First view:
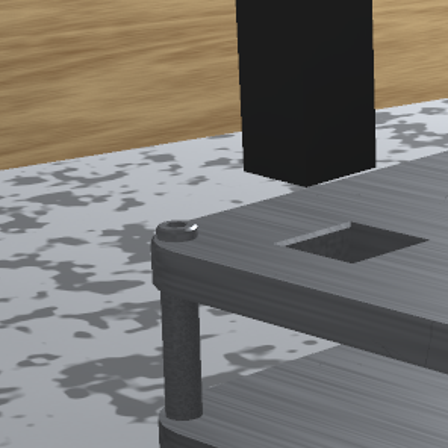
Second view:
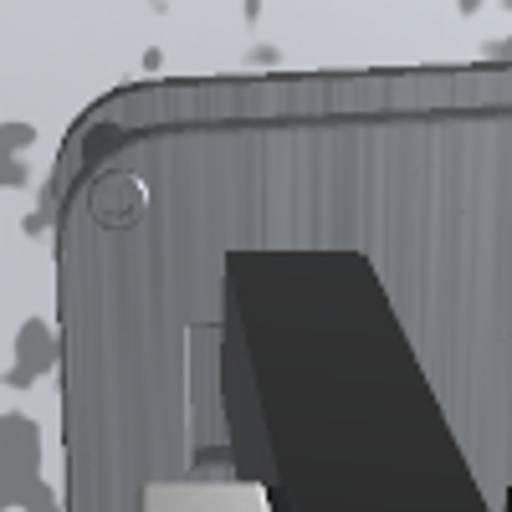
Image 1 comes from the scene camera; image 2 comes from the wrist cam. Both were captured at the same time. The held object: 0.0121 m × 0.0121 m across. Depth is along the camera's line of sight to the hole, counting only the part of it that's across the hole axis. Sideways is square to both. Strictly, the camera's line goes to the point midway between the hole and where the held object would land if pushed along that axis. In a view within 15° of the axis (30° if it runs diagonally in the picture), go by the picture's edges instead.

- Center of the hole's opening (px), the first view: x=351, y=241
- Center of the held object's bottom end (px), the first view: x=309, y=169
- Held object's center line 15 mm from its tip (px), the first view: x=305, y=54
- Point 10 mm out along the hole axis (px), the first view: x=350, y=164
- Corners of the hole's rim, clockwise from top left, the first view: x=278, y=243, x=350, y=223, x=424, y=240, x=352, y=261
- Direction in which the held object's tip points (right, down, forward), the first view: [0.07, 0.92, 0.38]
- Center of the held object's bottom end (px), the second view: x=291, y=319
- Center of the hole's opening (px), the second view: x=262, y=396
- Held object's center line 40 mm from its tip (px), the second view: x=338, y=469
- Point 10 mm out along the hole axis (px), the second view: x=273, y=429
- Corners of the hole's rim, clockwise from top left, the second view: x=189, y=330, x=333, y=323, x=332, y=460, x=192, y=466
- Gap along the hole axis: 7.7 mm
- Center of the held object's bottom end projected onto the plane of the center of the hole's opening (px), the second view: x=282, y=298
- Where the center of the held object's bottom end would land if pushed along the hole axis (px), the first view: x=310, y=226

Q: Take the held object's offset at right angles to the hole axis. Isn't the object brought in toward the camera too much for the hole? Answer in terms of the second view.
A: Yes

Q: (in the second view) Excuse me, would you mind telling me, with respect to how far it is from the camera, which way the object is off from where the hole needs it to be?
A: Too near the camera

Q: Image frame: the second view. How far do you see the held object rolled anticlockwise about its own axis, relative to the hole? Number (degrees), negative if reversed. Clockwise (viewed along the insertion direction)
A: -3

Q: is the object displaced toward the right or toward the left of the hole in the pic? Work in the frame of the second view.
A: toward the right
